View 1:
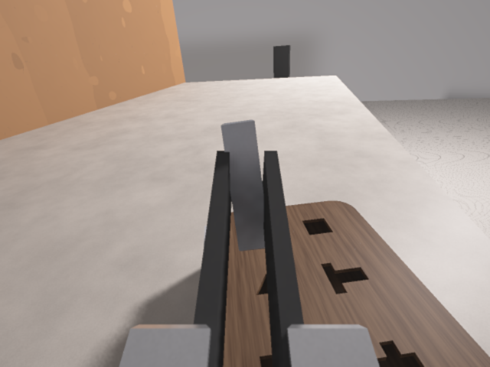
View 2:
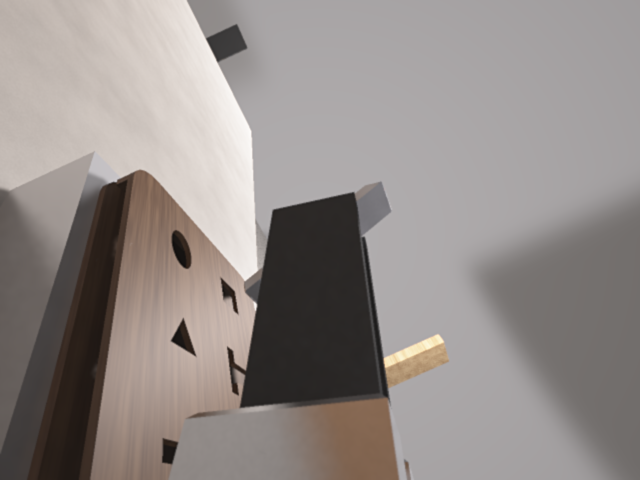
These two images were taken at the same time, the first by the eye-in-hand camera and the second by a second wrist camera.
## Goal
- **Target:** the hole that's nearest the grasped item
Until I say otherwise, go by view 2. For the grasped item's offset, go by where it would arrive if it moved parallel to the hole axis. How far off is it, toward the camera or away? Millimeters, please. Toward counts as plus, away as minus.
+4.1 mm
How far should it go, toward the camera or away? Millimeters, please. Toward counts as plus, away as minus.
-4.1 mm
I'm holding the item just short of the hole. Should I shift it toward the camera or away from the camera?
I should shift it away from the camera.
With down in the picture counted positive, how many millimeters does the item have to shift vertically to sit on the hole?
2.9 mm
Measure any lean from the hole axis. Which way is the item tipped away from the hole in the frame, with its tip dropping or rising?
dropping
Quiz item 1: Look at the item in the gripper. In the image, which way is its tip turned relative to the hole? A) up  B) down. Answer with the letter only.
B
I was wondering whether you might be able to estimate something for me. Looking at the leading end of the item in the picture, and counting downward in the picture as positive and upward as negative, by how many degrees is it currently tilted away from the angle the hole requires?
+15°
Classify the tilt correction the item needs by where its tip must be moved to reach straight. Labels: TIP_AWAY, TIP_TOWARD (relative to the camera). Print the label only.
TIP_AWAY
